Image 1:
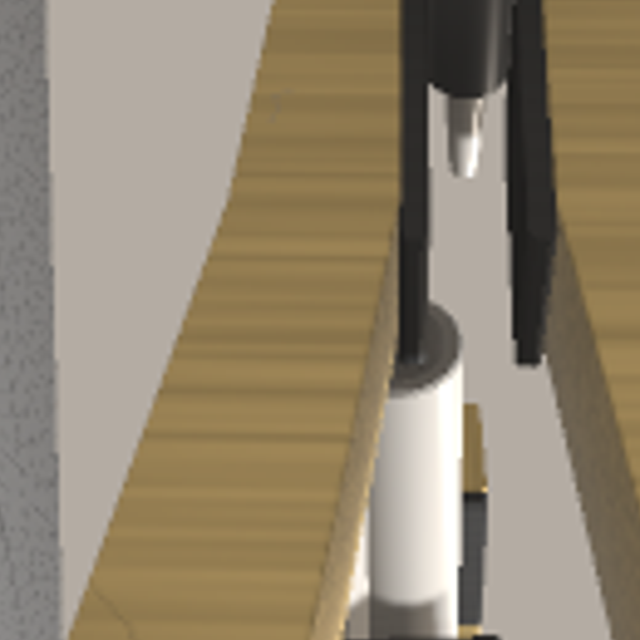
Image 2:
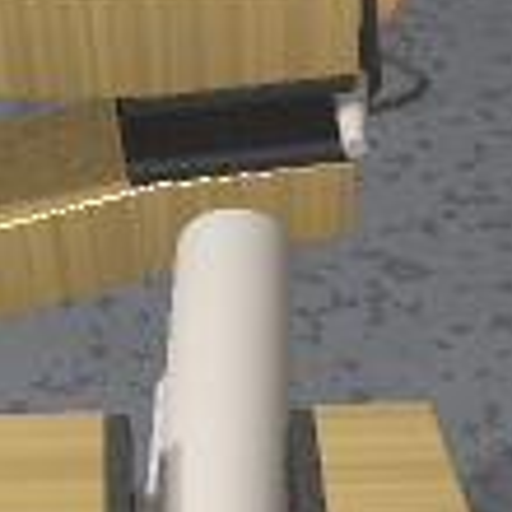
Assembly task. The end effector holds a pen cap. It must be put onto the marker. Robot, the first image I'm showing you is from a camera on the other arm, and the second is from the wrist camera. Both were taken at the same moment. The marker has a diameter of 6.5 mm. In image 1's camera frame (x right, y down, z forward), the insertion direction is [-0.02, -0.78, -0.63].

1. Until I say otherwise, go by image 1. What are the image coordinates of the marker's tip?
(462, 168)
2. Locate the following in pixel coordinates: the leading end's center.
(395, 341)
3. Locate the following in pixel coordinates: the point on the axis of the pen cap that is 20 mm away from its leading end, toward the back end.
(397, 512)
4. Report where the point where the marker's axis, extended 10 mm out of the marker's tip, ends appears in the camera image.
(459, 260)
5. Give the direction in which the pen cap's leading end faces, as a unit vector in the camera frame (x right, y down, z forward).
[-0.03, -0.80, -0.60]
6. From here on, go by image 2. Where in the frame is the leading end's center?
(234, 251)
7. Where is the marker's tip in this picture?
(355, 148)
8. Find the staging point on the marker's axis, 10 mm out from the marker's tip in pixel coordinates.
(361, 223)
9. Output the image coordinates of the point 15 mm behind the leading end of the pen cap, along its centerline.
(228, 375)
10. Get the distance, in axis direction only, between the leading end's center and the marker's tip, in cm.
0.73
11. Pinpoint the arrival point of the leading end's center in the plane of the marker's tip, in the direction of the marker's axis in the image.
(234, 197)
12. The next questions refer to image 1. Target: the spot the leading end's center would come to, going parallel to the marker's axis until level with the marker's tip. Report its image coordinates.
(395, 273)
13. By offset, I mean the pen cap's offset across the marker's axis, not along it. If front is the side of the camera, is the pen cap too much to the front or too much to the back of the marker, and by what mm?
Too much to the front, 10.6 mm.
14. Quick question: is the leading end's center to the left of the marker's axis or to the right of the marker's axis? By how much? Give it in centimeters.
0.47 cm left
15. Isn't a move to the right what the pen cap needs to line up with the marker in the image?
Yes
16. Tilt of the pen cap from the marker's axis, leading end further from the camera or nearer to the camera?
Further
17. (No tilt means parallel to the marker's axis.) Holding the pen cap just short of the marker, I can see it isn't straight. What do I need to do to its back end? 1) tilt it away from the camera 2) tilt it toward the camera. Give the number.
1
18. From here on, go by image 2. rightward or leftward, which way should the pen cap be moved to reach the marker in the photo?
rightward
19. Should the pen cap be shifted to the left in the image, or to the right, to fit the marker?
It should be shifted to the right.
